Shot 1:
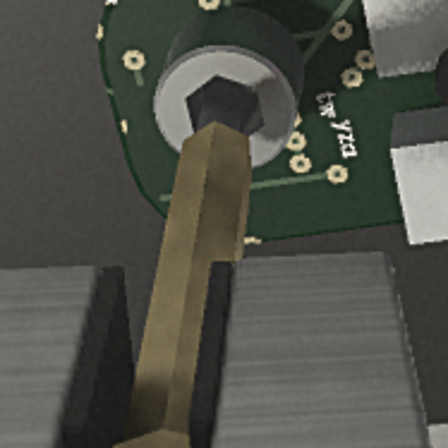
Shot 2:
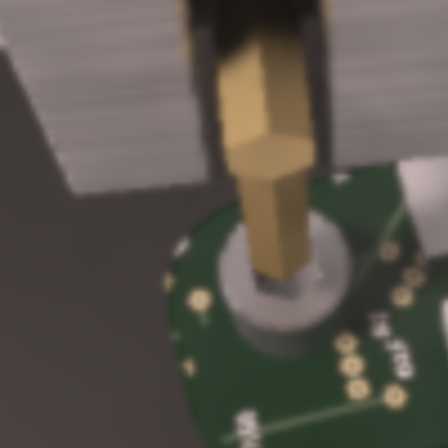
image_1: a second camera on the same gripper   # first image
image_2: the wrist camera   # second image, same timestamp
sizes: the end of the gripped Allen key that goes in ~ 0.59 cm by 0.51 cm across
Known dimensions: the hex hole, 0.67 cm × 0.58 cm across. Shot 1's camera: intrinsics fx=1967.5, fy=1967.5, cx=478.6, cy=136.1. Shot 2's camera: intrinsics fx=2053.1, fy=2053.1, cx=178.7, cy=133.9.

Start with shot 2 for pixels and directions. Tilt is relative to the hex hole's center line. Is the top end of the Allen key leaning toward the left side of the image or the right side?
Right side

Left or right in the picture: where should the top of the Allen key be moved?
Left

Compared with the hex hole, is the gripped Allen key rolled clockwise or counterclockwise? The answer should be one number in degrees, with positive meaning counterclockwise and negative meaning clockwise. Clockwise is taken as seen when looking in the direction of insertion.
-8

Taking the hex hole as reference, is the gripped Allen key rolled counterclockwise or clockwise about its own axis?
clockwise

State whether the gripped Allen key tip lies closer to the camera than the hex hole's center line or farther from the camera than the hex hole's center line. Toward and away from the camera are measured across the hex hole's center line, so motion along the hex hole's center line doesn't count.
closer

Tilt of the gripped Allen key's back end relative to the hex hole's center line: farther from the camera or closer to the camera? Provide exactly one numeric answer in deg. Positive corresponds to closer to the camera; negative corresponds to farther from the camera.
-3

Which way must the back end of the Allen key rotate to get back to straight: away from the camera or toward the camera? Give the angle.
Toward the camera, 3°
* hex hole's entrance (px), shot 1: (224, 111)
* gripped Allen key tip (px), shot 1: (218, 154)
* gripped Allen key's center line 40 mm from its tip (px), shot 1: (175, 426)
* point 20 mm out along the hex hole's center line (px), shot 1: (191, 237)
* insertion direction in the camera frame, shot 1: [0.00, -0.46, 0.89]
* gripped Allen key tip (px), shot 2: (279, 251)
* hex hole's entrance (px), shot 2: (284, 266)
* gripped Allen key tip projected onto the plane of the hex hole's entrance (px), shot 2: (286, 275)
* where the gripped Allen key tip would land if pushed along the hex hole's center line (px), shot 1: (226, 121)
